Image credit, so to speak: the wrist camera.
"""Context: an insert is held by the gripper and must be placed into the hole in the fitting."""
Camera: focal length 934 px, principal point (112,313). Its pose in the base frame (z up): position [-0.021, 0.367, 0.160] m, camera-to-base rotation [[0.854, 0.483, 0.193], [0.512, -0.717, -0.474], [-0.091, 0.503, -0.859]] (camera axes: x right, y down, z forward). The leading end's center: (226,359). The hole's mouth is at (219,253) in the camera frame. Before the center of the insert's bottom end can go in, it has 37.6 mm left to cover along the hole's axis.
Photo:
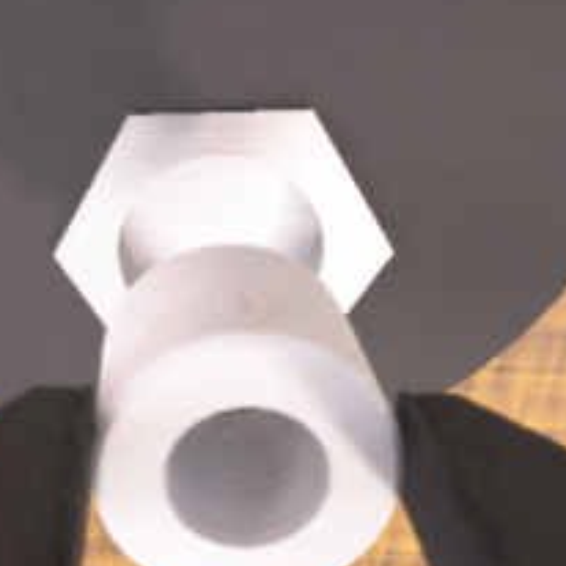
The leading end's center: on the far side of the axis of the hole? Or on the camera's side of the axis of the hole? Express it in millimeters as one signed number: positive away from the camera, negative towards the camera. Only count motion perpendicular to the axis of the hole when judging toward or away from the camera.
-4.3
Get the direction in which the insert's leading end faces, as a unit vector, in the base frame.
[0.02, -0.13, -0.99]
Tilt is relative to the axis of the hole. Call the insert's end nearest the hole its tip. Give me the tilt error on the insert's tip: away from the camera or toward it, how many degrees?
Away from the camera, 7°
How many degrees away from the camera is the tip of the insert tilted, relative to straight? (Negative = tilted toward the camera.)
7°
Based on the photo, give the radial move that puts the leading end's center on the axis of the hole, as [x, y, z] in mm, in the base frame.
[2.0, -3.9, 0.0]
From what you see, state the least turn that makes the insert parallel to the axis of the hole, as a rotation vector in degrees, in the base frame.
[7, 1, 0]
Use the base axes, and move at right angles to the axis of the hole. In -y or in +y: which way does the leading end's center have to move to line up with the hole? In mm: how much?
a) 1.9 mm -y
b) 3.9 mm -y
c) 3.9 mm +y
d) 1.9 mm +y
b
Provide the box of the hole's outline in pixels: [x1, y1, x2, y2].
[117, 156, 324, 340]
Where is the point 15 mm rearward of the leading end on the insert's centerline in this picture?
(236,421)
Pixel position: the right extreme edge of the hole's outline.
(325,250)
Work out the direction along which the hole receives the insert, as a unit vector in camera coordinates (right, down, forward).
[0.09, -0.50, 0.86]
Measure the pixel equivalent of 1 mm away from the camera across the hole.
5.6
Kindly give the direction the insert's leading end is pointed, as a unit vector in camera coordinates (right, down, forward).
[0.04, -0.40, 0.92]
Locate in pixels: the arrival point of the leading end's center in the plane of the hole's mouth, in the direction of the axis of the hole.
(223,229)
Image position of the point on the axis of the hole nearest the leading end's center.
(222,388)
